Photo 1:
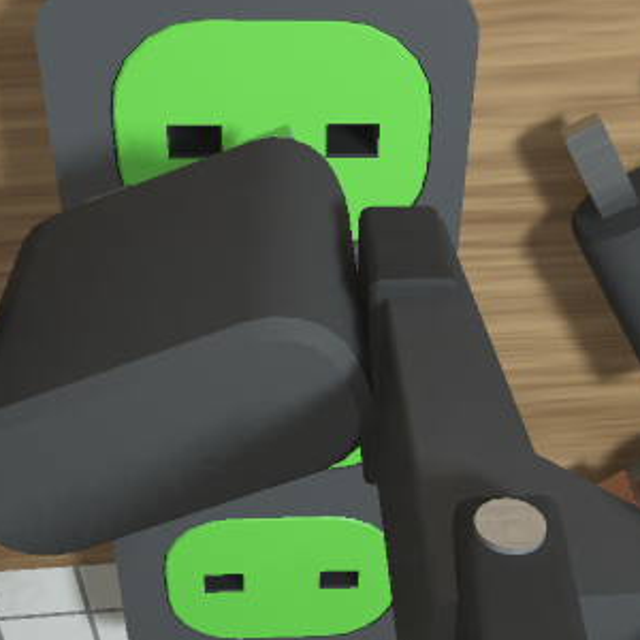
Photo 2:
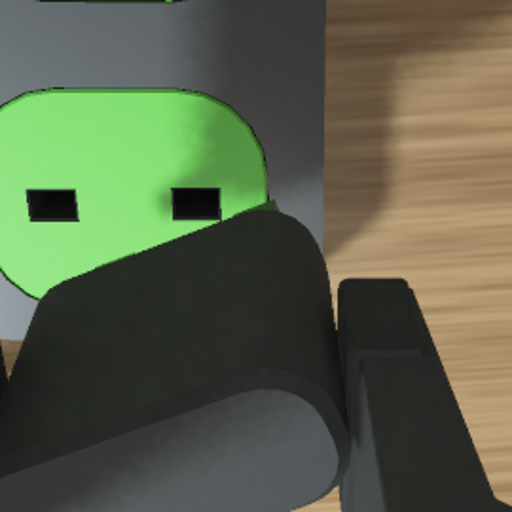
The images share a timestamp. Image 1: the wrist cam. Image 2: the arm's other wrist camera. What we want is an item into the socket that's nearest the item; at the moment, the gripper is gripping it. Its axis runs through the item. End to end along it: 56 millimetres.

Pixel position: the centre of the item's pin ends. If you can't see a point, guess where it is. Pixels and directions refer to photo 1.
(192, 173)

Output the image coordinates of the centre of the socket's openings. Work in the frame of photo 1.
(273, 141)

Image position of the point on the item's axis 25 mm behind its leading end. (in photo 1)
(179, 272)

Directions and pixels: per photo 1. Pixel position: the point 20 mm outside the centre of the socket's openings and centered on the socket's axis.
(274, 217)

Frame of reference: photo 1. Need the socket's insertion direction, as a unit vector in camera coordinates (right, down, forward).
[-0.06, -0.60, 0.80]

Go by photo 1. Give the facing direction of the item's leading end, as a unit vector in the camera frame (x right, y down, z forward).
[-0.07, -0.54, 0.84]

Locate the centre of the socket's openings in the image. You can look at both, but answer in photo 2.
(125, 204)

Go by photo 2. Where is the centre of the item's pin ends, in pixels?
(189, 243)

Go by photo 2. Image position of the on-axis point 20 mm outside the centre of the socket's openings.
(107, 253)

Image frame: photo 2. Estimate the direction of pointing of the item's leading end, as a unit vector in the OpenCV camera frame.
[-0.07, -0.54, 0.84]

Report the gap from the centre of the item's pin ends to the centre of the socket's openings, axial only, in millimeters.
12

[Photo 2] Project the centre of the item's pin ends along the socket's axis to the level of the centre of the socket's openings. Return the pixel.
(194, 215)

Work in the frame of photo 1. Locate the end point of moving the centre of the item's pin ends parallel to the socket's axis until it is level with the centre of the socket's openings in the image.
(197, 130)

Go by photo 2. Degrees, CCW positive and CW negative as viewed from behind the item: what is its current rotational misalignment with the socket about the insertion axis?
22°

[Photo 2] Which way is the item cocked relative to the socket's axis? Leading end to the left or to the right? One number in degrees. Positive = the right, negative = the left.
-1

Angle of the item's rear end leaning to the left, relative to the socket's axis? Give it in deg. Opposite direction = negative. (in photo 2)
-1

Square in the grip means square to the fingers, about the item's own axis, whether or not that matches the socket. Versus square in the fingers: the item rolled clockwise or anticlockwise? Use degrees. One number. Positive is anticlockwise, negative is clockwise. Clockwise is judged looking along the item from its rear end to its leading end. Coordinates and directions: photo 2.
22

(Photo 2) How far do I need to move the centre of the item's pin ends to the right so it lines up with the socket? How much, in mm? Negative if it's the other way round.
-11

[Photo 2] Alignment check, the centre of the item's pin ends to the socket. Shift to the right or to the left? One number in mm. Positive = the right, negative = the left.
-11

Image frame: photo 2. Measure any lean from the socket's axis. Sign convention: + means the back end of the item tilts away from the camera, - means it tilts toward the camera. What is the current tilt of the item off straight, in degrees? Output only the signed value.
+4
